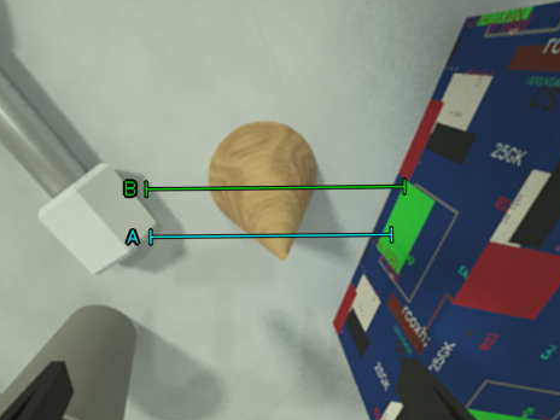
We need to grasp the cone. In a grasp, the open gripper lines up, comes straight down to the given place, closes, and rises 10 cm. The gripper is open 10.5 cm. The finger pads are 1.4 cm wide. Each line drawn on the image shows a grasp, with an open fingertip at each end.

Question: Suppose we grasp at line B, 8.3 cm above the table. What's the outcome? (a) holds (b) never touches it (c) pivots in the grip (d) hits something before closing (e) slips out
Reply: b
